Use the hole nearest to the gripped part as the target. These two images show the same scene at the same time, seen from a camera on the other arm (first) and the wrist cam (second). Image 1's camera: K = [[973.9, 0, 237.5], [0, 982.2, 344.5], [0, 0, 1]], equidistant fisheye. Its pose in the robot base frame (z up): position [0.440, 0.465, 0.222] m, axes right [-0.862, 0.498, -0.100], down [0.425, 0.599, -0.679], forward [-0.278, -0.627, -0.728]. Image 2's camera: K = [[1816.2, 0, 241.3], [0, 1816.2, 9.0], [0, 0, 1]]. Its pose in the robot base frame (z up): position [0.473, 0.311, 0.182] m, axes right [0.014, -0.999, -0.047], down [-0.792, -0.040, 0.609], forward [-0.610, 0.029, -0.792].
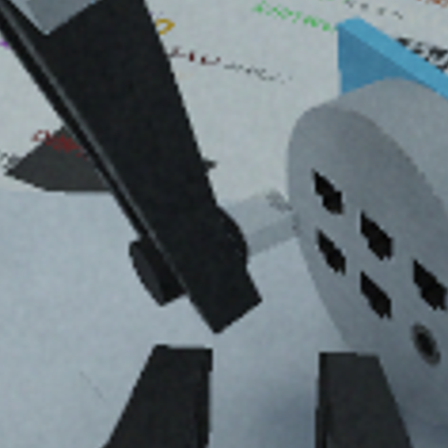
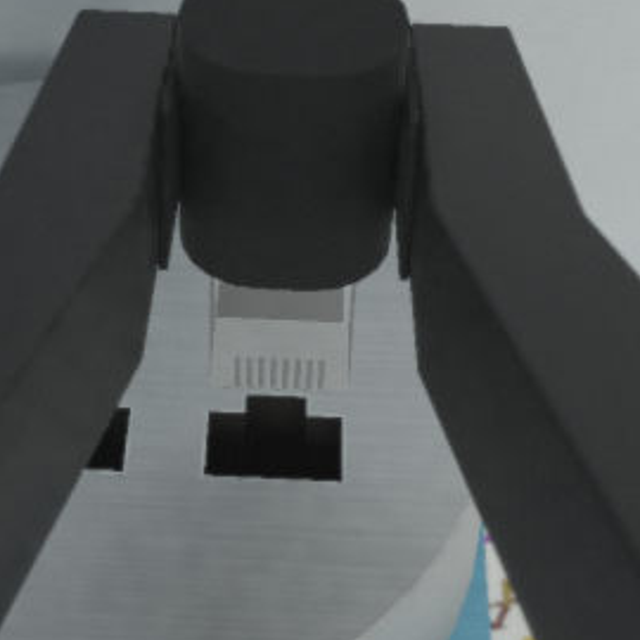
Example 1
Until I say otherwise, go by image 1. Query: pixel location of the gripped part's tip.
(287, 209)
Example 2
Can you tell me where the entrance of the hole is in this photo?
(328, 192)
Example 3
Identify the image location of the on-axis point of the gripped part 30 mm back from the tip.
(173, 261)
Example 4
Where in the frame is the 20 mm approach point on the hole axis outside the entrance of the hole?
(256, 225)
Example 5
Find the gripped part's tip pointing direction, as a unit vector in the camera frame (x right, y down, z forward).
[0.86, -0.42, 0.28]
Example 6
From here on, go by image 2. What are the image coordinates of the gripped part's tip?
(279, 361)
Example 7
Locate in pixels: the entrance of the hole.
(274, 446)
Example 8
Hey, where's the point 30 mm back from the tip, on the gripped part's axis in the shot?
(290, 92)
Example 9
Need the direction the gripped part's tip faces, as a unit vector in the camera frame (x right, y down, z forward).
[-0.01, 0.79, 0.61]
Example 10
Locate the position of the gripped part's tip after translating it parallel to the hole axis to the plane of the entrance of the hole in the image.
(276, 447)
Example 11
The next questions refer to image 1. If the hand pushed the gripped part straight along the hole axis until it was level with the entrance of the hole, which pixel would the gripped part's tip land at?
(327, 191)
